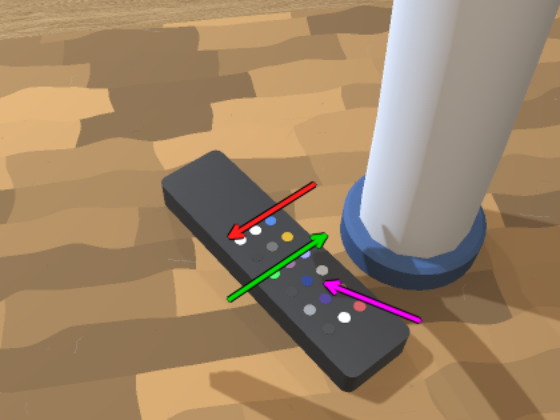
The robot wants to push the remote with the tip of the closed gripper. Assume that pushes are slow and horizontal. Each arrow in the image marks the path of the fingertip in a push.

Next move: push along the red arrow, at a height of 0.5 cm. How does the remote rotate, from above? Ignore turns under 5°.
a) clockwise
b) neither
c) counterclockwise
c
